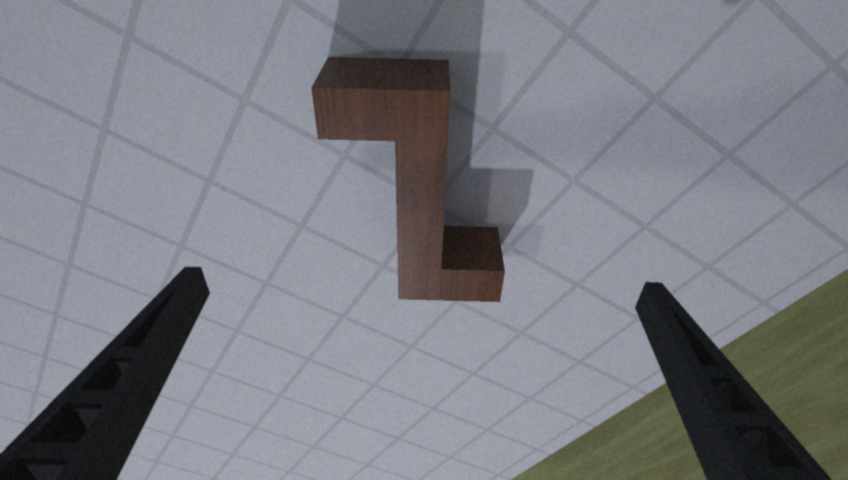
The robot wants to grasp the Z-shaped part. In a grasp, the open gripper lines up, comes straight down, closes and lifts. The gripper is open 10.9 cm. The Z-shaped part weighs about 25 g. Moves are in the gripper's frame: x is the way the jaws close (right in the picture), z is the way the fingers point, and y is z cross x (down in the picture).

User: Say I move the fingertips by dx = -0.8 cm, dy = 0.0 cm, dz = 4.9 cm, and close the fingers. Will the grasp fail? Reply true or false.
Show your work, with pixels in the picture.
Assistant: Open fingertips: (236, 179) and (566, 190)
Their height above the table: 0.8 cm
Way in: clear.
The fingers overlap it by 1.7 cm from their tips.
Width at the pads: 1.3 cm
Once gripped, the pads press on it head-on.
Weight: about 25 g
Center of mass: (421, 189), 0.1 cm horizontally from the middle of where it's gripped
The pads can hold that.
Answer: false
